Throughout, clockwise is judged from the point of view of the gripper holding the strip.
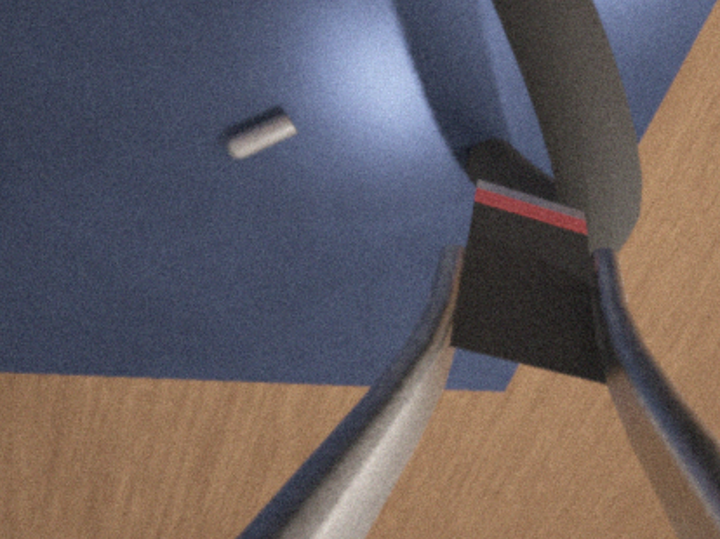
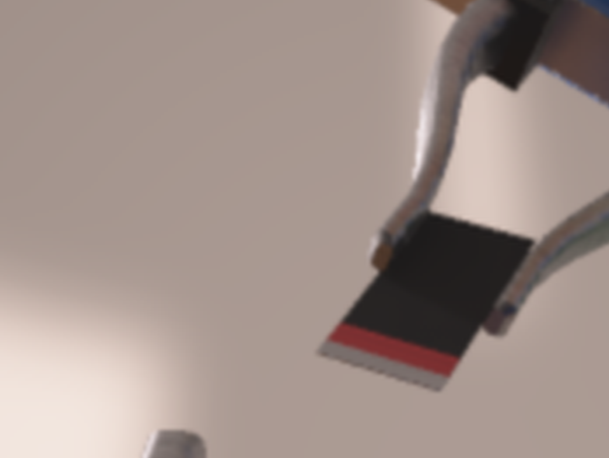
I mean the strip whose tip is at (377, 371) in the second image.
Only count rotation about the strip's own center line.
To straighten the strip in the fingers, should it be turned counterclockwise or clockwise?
counterclockwise
